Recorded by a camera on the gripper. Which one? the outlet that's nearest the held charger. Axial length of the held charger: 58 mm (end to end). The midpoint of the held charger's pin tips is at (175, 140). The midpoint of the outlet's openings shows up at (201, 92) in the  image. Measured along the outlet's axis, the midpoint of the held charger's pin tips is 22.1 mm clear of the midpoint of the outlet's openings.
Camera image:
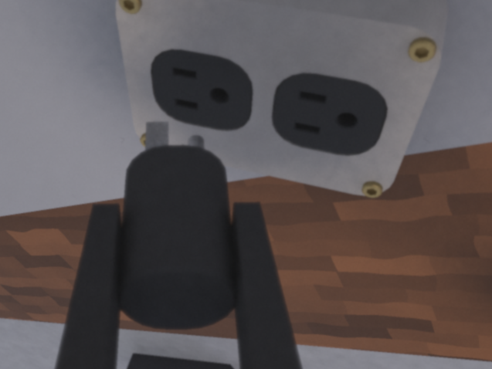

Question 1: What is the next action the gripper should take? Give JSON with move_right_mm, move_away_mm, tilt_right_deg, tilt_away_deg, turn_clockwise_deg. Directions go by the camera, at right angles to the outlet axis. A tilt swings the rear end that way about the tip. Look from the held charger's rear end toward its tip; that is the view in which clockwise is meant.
{"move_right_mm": 1.1, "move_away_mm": 0.6, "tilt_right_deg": -15, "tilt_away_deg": 15, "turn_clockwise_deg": -1}

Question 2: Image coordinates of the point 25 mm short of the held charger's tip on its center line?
(176, 200)

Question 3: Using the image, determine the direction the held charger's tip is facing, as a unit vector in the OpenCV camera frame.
[-0.01, -0.75, 0.66]

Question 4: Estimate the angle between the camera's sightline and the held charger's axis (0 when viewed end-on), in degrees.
38°

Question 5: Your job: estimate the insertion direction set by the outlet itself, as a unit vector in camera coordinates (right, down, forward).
[0.32, -0.81, 0.50]

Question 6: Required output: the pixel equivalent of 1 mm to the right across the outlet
3.2

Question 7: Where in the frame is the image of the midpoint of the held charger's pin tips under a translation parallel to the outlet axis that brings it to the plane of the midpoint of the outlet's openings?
(198, 89)
